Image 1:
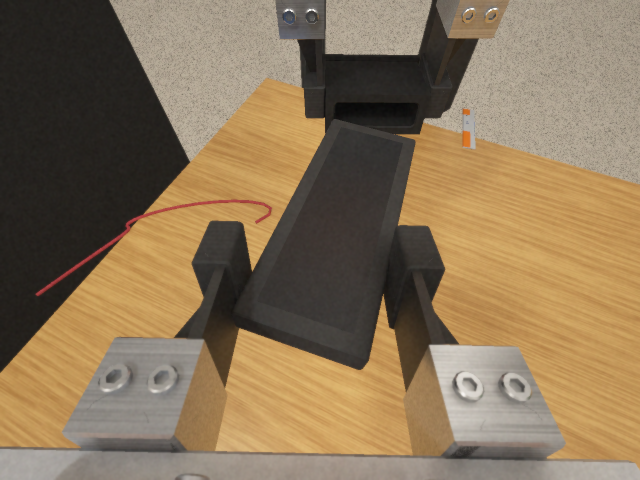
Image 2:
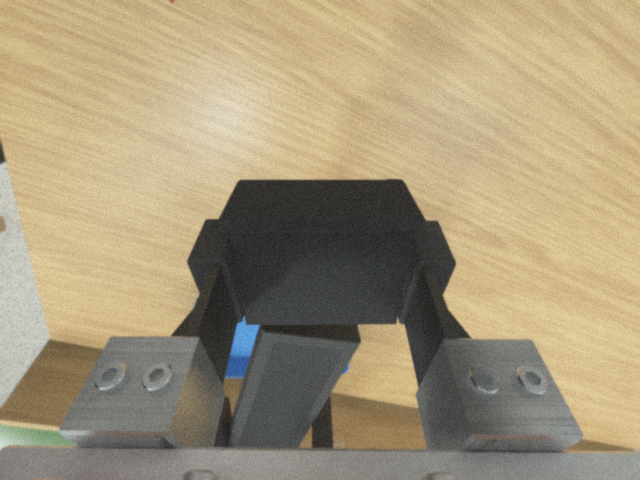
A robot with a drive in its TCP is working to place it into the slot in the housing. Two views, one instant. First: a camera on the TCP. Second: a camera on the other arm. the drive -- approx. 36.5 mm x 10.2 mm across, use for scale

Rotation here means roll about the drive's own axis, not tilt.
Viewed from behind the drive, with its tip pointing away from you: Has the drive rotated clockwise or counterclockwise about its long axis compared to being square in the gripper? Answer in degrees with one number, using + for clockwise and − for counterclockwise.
4.2
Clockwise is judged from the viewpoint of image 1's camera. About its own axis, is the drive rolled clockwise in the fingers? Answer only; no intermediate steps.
Yes
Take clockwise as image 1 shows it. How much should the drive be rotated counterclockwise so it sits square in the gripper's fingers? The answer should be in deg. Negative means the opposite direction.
4.2
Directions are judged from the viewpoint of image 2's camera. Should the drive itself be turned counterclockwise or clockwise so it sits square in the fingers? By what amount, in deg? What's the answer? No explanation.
4.2 deg clockwise
